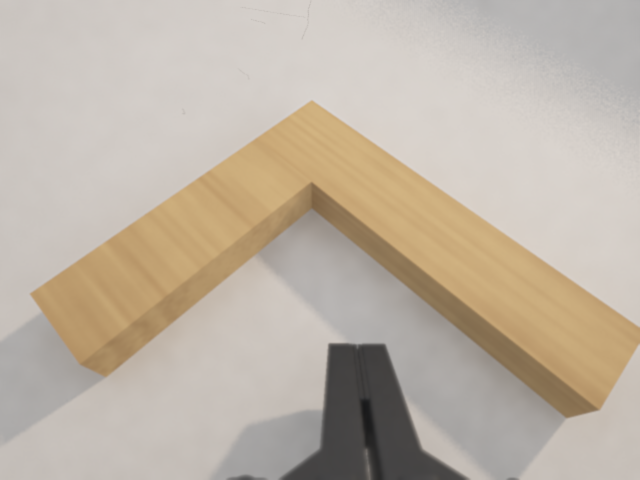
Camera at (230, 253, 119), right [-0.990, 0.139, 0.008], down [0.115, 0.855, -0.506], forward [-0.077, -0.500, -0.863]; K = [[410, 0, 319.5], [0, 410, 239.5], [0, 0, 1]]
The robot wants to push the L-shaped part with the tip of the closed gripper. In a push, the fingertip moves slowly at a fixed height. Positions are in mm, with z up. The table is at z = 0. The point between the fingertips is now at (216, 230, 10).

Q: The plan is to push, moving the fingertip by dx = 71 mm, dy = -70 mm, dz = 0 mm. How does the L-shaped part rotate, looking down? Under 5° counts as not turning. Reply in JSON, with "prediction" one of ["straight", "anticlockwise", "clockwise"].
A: {"prediction": "clockwise"}
